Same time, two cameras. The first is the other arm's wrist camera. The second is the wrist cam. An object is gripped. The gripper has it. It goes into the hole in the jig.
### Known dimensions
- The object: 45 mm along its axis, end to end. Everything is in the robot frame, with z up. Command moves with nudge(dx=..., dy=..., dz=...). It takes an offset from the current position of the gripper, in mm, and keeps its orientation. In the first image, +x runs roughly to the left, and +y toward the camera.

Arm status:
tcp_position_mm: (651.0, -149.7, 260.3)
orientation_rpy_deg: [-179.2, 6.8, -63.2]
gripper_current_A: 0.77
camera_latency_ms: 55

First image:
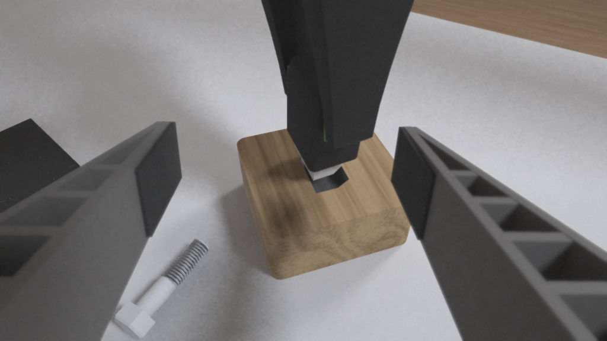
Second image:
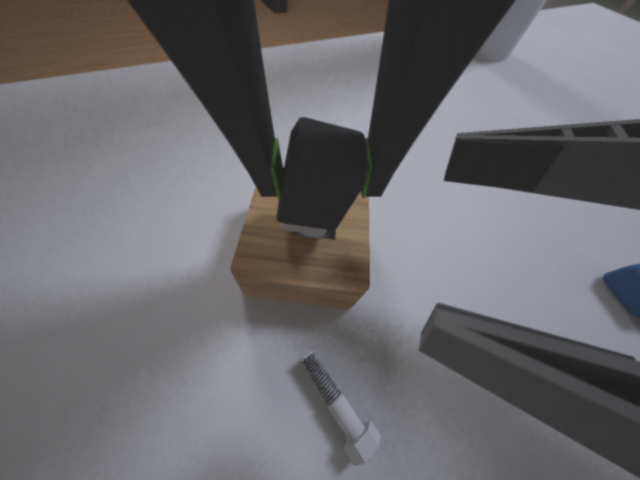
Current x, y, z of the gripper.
(651.0, -149.7, 260.3)
